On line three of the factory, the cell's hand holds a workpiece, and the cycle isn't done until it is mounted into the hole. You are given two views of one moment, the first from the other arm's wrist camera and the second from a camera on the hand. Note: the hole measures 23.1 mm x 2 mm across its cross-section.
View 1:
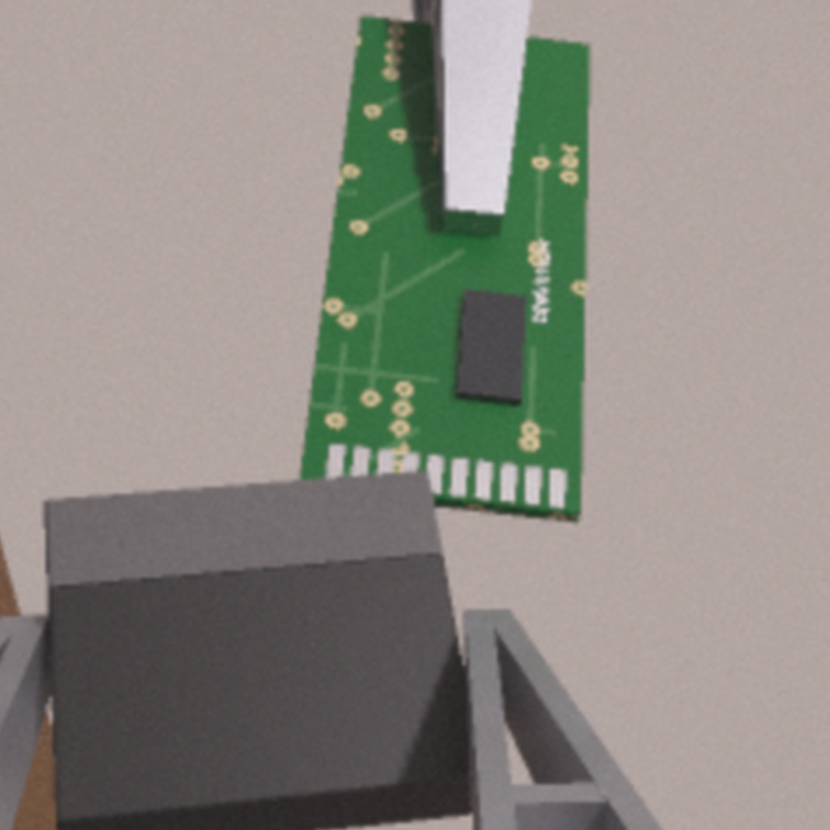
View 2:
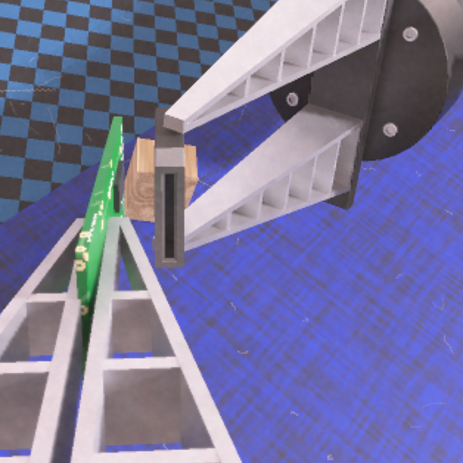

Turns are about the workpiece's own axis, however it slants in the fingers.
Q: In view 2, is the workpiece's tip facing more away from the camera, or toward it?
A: Away
